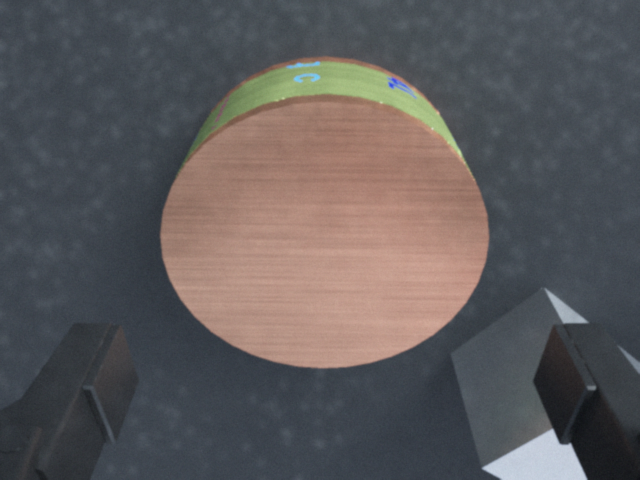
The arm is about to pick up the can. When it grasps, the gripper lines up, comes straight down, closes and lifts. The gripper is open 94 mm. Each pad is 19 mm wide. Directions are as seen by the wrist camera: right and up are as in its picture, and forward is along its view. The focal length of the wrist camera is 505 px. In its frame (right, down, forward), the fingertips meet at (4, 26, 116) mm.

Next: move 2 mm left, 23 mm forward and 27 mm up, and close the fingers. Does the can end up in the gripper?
Yes.

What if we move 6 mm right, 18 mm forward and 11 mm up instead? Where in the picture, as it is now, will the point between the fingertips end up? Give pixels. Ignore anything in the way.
(355, 297)

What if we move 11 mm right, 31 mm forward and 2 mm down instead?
(369, 334)

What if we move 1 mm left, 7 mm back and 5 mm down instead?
(331, 384)

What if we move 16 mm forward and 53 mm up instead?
(334, 137)
